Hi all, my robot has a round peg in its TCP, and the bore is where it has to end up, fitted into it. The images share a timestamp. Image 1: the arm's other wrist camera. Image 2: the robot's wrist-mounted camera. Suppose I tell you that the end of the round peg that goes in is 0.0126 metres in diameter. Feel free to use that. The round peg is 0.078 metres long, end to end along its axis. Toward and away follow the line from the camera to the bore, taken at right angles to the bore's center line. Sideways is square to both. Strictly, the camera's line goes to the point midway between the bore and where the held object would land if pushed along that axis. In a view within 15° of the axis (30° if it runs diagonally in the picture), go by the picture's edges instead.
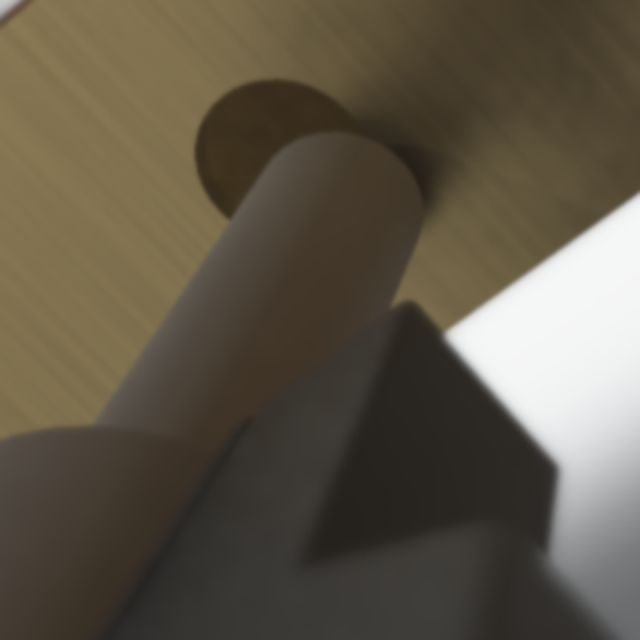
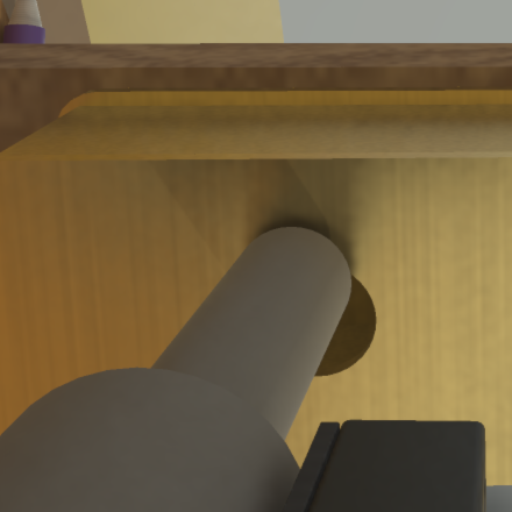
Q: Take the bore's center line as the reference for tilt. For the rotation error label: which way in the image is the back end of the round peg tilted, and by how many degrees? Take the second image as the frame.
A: Left, 2°

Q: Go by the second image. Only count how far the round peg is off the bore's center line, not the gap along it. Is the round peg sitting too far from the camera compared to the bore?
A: No

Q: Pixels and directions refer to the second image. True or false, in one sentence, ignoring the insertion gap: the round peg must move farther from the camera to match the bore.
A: True, it must move farther from the camera.

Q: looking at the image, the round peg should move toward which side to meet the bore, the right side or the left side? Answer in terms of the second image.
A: the right side
